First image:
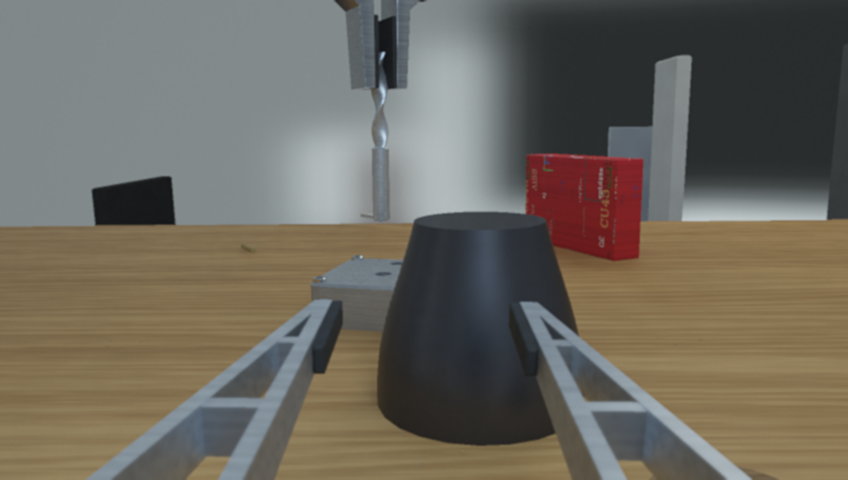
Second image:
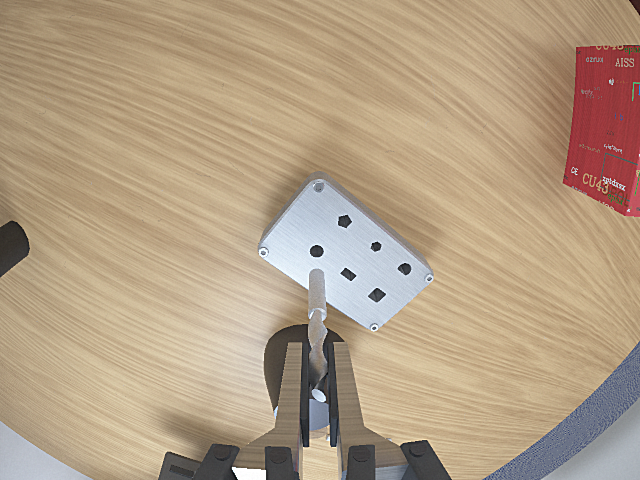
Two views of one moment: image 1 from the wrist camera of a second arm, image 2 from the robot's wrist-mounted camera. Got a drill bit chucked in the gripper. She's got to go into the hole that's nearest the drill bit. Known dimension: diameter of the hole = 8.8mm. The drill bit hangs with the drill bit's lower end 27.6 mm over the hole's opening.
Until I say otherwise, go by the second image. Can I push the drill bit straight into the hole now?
Yes. It's lined up and straight, so slide it straight in.

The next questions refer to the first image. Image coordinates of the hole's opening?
[383, 273]

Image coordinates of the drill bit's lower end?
[381, 220]

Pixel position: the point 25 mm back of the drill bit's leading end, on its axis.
[380, 170]

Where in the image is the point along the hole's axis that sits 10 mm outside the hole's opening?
[382, 254]

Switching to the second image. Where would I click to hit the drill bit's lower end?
[316, 274]

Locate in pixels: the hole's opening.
[316, 251]

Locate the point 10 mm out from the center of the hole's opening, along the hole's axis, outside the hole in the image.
[316, 259]

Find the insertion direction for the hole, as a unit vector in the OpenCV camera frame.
[-0.01, -0.43, 0.90]

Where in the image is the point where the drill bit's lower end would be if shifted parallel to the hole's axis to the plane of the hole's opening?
[316, 251]

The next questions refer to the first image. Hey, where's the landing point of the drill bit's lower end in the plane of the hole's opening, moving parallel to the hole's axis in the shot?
[382, 273]
